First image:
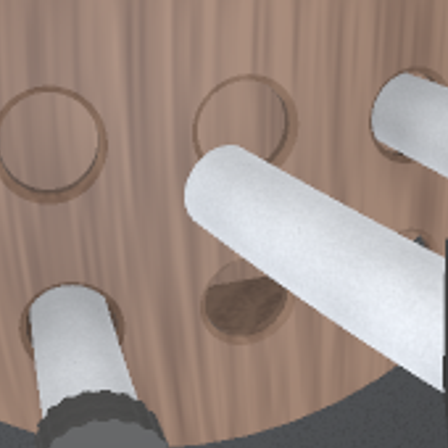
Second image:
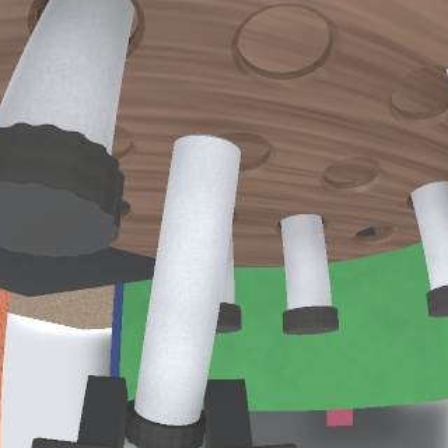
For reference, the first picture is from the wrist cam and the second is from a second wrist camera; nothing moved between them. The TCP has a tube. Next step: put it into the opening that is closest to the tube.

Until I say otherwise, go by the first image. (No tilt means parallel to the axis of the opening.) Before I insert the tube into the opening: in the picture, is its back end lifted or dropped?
Dropped
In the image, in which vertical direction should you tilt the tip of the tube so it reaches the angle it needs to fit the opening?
Down
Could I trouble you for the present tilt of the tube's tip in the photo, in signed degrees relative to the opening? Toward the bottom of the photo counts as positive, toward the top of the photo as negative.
-7°
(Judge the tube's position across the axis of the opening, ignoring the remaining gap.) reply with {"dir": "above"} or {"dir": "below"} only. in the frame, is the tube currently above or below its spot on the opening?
{"dir": "below"}
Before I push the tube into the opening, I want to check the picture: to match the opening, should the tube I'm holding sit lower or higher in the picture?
higher
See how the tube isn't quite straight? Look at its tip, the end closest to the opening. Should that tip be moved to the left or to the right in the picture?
Right
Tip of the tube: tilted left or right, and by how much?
Left by 17°
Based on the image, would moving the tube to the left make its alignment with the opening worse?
Yes
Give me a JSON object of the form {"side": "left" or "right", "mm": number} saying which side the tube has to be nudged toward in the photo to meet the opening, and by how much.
{"side": "right", "mm": 8.9}
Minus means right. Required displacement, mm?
-8.9 mm
